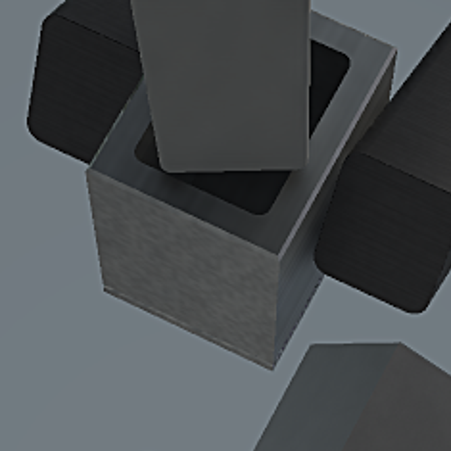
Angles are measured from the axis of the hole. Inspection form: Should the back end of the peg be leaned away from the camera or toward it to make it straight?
The back end should be leaned 5° away from the camera.
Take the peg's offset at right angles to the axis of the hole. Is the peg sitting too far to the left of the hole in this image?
Yes
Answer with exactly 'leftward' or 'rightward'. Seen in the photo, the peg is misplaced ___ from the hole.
leftward
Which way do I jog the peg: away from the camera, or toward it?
toward
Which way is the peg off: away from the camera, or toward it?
away
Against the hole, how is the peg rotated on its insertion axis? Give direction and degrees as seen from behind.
Anticlockwise 28°
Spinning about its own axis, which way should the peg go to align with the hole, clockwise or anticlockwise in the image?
It should go clockwise.
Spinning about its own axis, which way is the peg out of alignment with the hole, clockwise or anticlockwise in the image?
It's out anticlockwise.
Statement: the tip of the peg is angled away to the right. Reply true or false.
true
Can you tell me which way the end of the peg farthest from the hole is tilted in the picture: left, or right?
Left
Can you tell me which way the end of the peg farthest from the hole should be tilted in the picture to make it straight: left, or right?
Right
